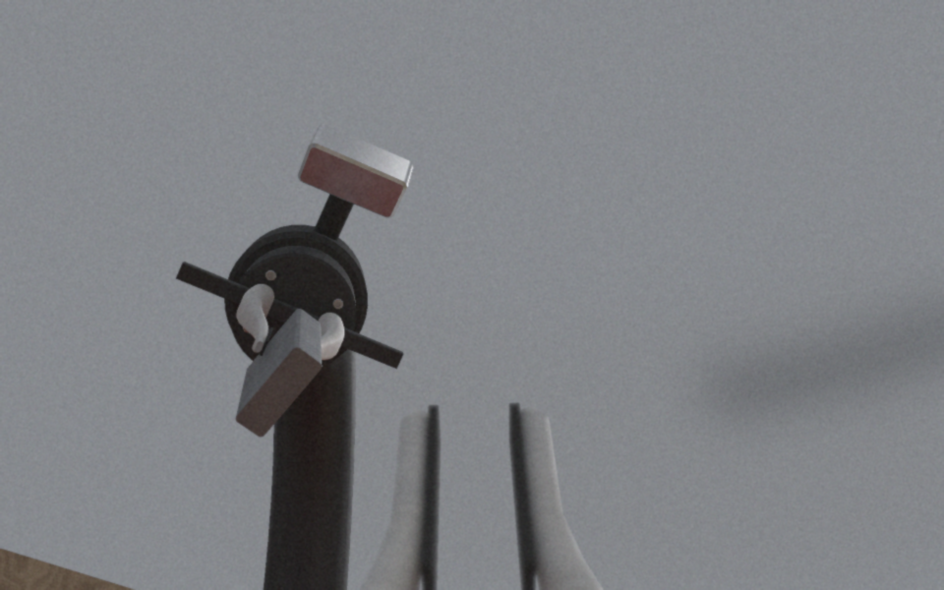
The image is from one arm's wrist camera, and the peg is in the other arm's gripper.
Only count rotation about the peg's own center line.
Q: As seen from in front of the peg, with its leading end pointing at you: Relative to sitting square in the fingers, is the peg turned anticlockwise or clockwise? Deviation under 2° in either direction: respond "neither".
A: Clockwise
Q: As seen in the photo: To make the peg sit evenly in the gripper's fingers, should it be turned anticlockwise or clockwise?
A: Anticlockwise
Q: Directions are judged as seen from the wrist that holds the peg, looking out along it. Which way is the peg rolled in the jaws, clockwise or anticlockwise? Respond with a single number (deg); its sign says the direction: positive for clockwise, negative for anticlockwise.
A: -16
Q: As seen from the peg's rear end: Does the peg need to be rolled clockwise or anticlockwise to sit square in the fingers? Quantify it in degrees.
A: Clockwise, 16°
